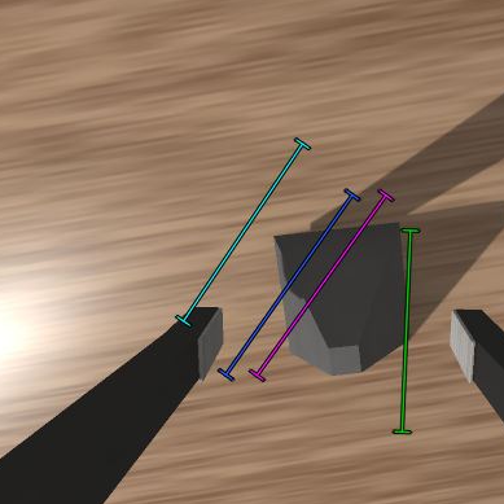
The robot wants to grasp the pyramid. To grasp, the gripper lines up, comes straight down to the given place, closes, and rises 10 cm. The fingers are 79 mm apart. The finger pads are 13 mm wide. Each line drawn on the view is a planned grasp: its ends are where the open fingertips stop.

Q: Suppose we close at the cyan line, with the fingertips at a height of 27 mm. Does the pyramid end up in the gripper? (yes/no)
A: no
